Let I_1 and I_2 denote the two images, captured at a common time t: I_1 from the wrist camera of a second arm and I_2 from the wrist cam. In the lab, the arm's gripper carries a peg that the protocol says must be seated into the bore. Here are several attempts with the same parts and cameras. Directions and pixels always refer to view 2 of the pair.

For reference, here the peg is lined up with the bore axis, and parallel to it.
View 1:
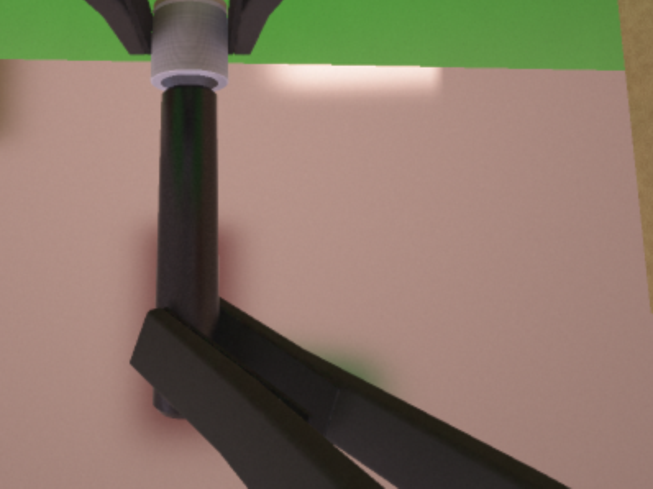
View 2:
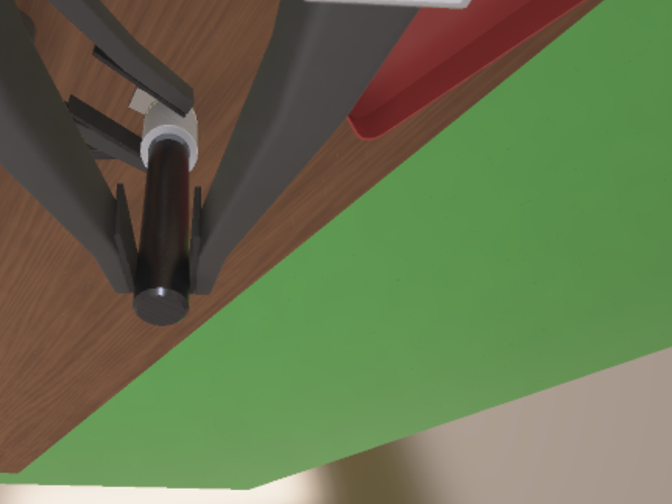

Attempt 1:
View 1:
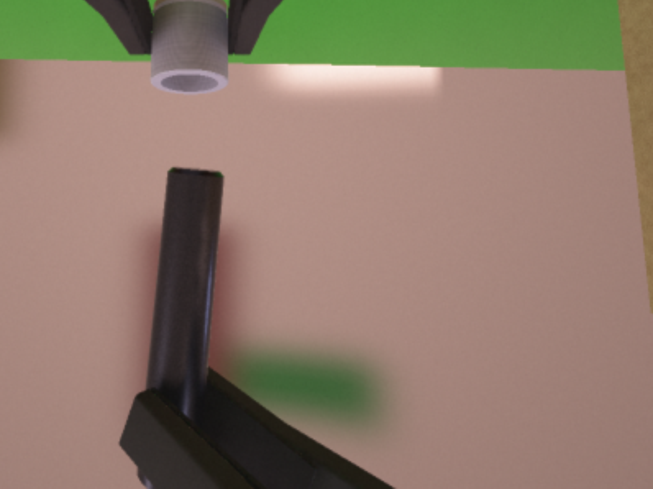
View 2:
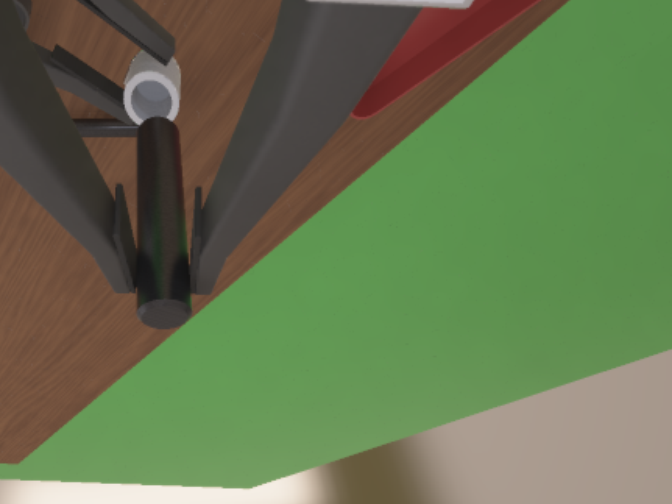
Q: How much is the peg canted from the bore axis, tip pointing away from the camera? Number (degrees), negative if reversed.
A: -8

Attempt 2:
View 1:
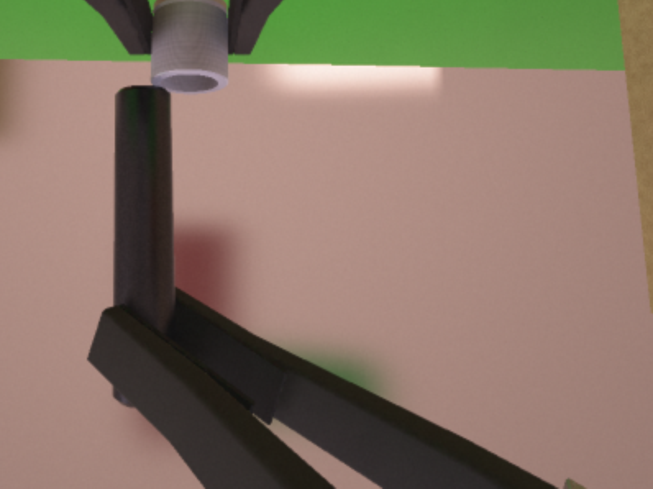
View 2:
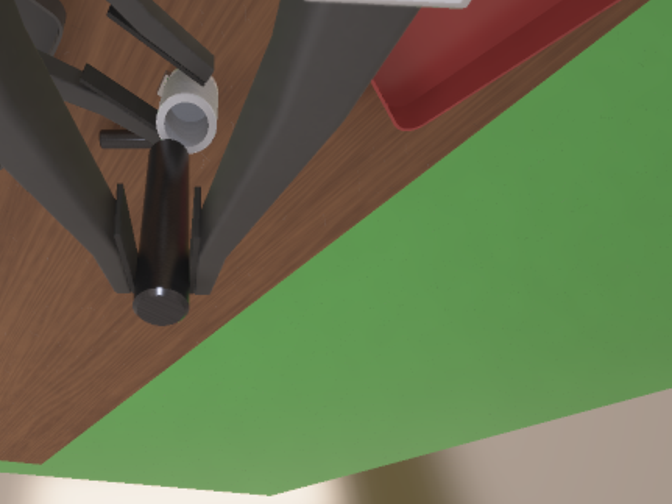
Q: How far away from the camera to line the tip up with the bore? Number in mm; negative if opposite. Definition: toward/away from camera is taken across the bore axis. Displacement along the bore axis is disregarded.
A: -14
